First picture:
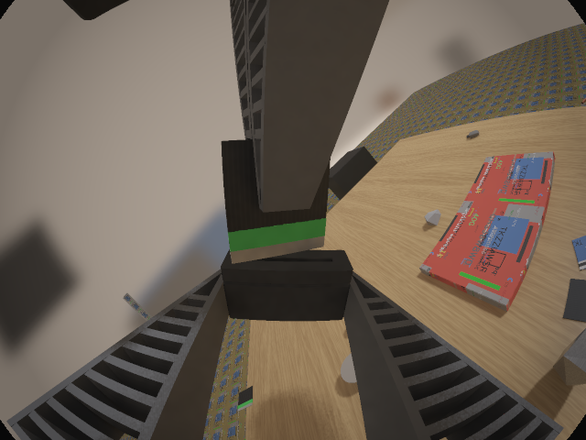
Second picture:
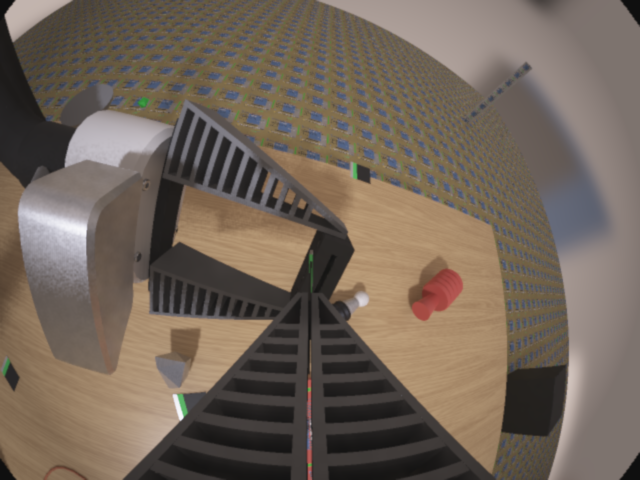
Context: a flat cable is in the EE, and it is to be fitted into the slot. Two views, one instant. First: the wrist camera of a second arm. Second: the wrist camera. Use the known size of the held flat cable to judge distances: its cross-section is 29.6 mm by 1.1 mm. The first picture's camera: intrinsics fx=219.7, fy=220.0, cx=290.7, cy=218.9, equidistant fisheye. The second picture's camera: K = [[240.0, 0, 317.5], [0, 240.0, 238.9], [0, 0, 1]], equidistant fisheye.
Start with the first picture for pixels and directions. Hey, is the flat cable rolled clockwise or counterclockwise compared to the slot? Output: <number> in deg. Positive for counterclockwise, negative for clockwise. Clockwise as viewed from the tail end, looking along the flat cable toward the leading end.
21.3
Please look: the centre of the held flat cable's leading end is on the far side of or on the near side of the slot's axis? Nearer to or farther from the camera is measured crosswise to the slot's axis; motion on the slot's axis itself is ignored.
Near side
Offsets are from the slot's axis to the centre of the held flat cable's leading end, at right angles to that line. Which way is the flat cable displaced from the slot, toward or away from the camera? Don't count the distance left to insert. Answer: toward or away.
toward
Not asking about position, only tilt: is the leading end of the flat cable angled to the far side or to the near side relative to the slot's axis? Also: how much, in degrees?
Far side, 2.8°
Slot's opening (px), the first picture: (287, 259)
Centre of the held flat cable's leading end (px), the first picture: (280, 254)
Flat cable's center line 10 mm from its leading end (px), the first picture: (280, 224)
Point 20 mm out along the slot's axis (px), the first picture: (288, 201)
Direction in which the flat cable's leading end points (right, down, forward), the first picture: [-0.02, 0.92, 0.39]
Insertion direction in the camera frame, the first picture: [-0.02, 0.94, 0.35]
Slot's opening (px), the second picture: (319, 286)
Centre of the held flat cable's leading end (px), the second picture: (310, 284)
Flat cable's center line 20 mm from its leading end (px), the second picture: (309, 314)
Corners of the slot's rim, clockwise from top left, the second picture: (331, 254), (336, 256), (308, 313), (304, 311)
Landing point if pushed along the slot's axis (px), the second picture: (310, 278)
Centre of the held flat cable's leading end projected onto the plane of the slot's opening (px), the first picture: (280, 267)
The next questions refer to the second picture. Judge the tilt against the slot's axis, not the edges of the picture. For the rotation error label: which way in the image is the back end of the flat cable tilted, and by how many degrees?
Left, 2.4°
